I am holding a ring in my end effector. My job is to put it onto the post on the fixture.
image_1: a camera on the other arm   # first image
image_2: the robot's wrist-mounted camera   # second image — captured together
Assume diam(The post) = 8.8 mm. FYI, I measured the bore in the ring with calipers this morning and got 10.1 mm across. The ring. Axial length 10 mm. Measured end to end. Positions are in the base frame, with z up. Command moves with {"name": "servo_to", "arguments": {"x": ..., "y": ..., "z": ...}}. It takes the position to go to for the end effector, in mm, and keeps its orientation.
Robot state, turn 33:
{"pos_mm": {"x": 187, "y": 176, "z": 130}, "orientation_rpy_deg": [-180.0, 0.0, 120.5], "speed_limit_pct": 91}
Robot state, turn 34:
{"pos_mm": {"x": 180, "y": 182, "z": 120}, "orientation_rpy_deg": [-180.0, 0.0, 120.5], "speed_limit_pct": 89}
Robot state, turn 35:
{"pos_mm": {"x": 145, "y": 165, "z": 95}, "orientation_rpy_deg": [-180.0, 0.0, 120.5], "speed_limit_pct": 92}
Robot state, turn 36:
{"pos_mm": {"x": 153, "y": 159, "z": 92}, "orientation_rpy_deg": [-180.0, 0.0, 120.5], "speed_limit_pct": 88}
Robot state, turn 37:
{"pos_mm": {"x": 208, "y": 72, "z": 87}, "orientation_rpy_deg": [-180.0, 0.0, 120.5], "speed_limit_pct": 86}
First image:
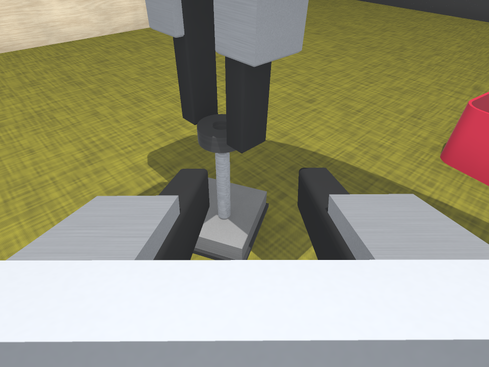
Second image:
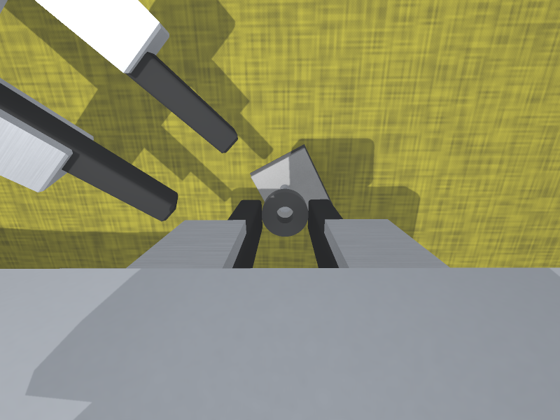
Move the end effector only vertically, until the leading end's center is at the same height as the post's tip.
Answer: {"name": "servo_to", "arguments": {"x": 208, "y": 72, "z": 79}}
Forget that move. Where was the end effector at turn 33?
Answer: {"x": 187, "y": 176, "z": 130}
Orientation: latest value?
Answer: [-180.0, 0.0, 120.5]
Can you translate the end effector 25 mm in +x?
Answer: {"name": "servo_to", "arguments": {"x": 233, "y": 72, "z": 87}}
